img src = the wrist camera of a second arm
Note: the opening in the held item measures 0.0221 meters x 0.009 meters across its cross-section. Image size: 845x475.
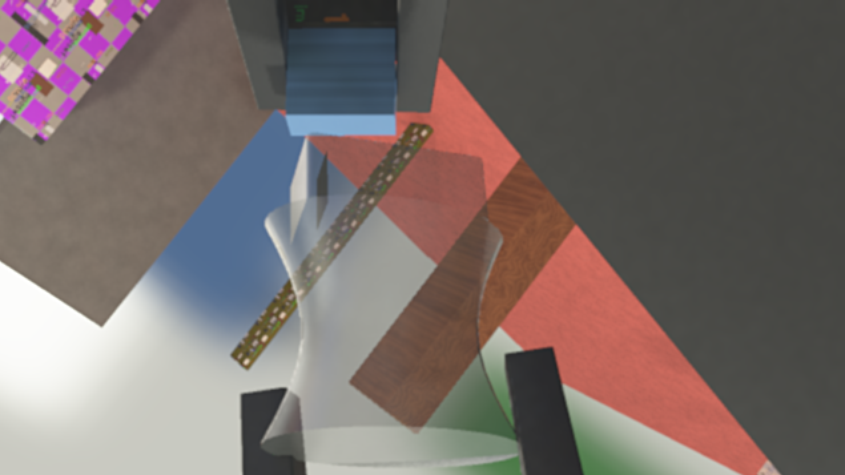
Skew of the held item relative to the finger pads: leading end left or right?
Right

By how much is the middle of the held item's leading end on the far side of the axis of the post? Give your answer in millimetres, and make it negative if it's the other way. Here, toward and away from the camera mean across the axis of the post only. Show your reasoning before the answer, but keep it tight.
Leading end at (384, 173), post at (341, 125)
Gap along the axis ≈ 17.2 mm
Pushed straight on, it lands at (385, 84)
Its miss has a component of 42.4 px towards the camera
Scale that way ≈ 2.89 px/mm
Offset = 42.4 / 2.89 = 14.7 mm
Final answer: -14.7

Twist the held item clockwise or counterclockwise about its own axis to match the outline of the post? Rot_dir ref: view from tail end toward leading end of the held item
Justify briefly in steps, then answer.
Across its leading end, its midline runs from (298, 161) to (466, 184)
Matched to the post, that would run from (297, 177) to (472, 169)
So it's rolled about 18° clockwise
Final answer: Counterclockwise

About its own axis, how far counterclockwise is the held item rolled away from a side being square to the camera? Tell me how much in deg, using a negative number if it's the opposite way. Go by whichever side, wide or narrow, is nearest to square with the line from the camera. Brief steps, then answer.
Across its leading end, its midline runs from (298, 161) to (466, 184)
Square to the camera, that would run from (297, 177) to (472, 169)
So it's rolled about 17° clockwise
Final answer: -17

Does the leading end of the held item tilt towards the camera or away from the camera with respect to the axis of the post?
Away

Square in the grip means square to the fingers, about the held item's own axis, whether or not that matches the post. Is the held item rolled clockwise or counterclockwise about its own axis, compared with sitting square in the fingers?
Clockwise

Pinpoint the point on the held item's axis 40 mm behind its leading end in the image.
(394, 392)

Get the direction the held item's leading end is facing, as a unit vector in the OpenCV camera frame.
[-0.04, -0.93, 0.37]

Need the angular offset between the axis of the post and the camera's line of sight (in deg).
60 degrees

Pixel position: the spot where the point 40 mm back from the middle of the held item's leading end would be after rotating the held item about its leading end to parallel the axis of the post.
(382, 401)
